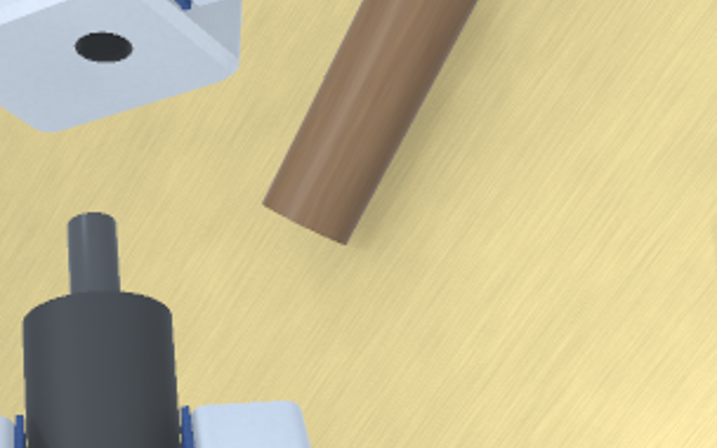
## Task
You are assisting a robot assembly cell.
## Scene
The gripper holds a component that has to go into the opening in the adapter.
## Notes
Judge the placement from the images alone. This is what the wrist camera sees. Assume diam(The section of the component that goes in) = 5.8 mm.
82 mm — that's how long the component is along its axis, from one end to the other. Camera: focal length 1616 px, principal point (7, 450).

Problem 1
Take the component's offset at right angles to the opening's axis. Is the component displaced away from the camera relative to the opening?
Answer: Yes

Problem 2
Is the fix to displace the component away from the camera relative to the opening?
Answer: No

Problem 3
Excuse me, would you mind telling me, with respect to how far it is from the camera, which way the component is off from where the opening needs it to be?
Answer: Too far from the camera

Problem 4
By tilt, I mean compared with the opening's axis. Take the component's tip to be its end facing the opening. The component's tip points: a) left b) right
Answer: a

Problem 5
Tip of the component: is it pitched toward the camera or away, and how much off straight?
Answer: Away, 2°

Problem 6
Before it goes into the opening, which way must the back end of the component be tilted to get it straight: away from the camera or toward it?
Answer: The back end must be tilted 2° away from the camera.

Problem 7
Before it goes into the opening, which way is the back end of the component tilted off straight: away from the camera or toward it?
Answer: The back end is tilted 2° toward the camera.
